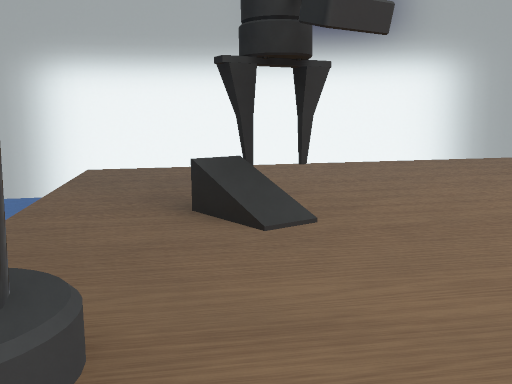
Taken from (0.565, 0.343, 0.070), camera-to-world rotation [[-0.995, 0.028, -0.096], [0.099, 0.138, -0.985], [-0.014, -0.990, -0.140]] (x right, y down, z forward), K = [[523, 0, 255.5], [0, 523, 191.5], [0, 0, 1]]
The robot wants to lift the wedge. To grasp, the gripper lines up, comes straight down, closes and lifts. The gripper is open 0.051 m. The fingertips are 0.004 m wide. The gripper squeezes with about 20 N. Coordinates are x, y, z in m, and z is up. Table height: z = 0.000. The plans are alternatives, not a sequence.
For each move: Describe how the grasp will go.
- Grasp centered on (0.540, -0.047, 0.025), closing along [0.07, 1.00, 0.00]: A finger hits the wedge on the way in.
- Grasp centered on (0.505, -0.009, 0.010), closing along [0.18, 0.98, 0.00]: It slips out of the fingers as they lift.
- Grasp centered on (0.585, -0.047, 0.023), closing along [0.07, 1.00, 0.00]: The fingers miss it, and close on air.
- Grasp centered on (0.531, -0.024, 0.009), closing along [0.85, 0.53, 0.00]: It's held firmly, and lifts cleanly.
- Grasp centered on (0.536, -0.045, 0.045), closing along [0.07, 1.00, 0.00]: The fingers miss it, and close on air.
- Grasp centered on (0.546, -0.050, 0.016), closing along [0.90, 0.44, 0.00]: It's held firmly, and lifts cleanly.
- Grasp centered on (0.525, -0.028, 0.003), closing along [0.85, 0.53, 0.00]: A finger hits the wedge on the way in.
